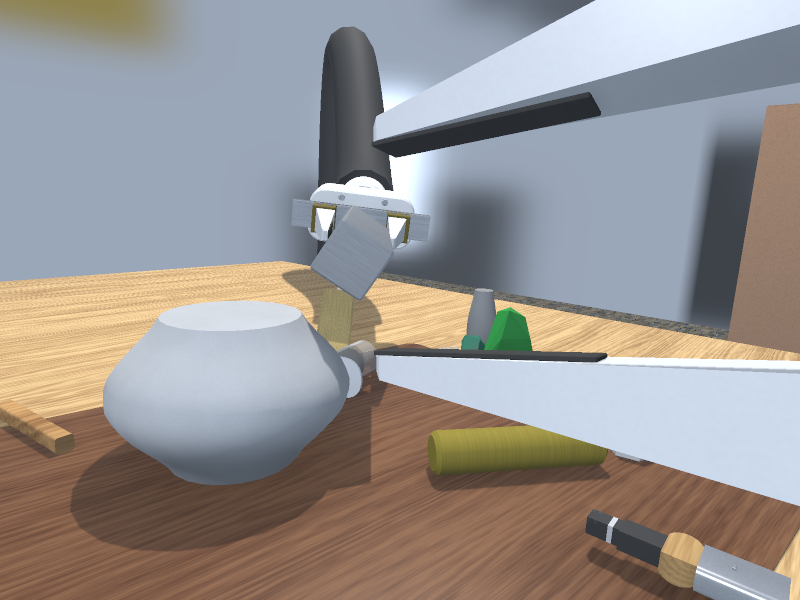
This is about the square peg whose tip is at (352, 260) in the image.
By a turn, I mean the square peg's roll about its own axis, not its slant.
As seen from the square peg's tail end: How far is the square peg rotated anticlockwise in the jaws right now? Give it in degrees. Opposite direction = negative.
28.0
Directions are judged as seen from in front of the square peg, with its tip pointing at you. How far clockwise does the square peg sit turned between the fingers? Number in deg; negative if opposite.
28.0
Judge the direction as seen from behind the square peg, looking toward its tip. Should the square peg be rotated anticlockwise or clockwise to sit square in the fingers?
clockwise
